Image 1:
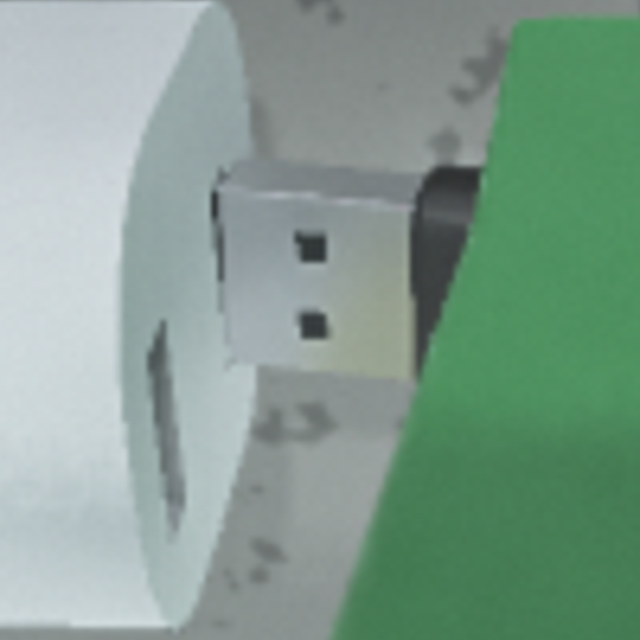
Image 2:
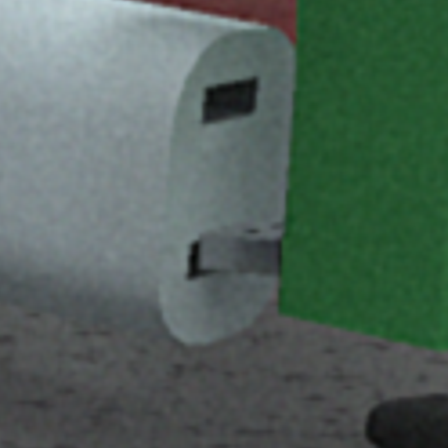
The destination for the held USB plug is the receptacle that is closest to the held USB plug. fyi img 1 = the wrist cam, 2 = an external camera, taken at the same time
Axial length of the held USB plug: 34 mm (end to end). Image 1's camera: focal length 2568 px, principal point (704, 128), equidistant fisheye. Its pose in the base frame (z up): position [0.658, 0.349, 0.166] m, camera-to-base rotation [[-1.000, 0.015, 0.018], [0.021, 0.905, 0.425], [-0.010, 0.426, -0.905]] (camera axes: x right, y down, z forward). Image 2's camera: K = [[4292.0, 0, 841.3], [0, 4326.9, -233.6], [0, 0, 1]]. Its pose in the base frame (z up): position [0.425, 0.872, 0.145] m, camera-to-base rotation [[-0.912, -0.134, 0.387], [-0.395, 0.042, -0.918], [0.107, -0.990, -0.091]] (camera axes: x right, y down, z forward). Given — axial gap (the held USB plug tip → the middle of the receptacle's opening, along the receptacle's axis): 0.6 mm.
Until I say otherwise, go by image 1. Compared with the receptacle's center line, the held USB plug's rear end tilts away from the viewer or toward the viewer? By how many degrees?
4 degrees toward
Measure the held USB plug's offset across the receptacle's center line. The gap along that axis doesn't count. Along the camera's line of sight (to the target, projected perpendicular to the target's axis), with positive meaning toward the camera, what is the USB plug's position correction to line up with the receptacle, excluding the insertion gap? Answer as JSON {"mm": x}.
{"mm": -1.8}
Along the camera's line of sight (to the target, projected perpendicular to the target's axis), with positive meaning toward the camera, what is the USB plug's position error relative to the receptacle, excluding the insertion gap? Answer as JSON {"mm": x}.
{"mm": 1.8}
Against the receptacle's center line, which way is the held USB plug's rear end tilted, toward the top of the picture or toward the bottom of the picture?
Down
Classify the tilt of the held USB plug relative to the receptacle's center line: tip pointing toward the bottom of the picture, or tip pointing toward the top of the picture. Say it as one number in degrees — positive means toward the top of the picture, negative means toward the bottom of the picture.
5
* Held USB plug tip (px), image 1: (231, 259)
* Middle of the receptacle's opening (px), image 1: (226, 268)
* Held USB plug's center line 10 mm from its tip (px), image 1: (391, 276)
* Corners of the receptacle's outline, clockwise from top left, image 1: (224, 161), (241, 336), (229, 374), (210, 196)
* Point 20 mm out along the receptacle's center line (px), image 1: (550, 270)
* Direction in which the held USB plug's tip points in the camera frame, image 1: [-0.99, -0.09, 0.09]
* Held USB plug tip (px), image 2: (226, 243)
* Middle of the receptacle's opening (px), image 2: (215, 254)
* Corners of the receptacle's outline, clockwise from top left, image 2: (189, 242), (244, 228), (240, 266), (186, 281)
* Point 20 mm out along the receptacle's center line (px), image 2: (355, 284)
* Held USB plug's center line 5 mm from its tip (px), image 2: (260, 246)
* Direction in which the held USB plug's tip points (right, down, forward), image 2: [-0.89, -0.03, 0.45]
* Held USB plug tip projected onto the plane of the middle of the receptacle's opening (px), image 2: (222, 242)
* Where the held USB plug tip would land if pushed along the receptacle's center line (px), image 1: (220, 259)
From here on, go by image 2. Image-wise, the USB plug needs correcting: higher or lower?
Lower
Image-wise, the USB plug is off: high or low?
High
